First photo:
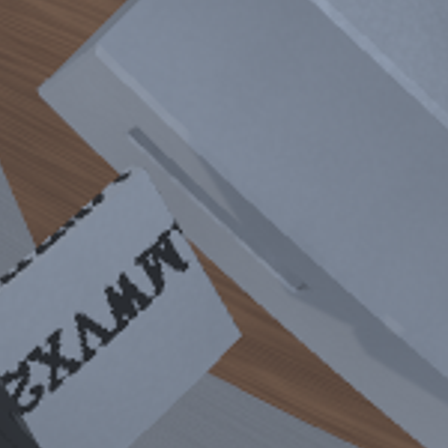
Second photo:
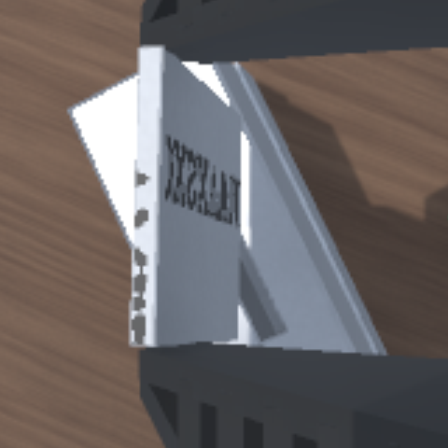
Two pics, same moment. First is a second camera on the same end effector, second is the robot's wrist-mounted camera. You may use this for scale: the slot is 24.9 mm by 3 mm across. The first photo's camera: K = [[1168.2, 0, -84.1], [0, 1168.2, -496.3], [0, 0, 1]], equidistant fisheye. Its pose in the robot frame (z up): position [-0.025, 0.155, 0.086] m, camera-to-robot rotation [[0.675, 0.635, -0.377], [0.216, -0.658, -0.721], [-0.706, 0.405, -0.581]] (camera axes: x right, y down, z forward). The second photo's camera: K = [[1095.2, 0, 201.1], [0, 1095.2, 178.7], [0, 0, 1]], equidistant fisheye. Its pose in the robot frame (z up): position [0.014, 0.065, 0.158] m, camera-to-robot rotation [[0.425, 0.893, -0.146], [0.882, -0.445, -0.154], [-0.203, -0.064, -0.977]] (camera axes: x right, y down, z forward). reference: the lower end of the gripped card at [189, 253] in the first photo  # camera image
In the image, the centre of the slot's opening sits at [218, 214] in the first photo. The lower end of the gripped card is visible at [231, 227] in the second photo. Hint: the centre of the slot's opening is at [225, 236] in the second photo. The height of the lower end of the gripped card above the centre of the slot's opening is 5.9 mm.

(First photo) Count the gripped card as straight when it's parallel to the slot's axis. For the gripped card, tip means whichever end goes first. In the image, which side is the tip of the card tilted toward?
Right
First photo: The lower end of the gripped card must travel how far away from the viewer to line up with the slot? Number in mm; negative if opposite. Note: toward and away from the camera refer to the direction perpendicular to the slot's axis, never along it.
1.9
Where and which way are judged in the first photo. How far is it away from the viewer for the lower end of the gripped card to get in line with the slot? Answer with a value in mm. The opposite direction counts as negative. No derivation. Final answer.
1.9
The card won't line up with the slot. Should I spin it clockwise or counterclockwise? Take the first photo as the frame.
Spin it 26° counterclockwise.
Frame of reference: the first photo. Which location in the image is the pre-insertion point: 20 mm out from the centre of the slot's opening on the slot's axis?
[86, 359]
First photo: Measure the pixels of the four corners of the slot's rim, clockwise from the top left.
[126, 135], [137, 129], [309, 289], [294, 292]
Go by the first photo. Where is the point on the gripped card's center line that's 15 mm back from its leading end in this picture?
[78, 357]
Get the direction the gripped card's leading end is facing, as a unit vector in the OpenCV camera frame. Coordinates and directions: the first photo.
[0.75, -0.36, 0.55]
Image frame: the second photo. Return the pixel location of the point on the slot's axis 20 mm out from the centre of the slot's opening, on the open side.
[186, 233]
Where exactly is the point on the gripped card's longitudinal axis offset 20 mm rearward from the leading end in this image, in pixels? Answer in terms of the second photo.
[184, 209]
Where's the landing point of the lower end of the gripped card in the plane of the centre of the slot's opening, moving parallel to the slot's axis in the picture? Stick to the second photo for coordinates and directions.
[240, 228]
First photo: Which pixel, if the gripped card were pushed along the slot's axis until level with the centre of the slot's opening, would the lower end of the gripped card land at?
[226, 211]
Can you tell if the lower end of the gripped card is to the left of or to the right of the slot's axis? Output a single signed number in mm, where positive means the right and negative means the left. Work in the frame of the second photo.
1.7
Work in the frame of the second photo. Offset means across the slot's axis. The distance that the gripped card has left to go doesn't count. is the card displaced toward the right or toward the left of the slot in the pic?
toward the right
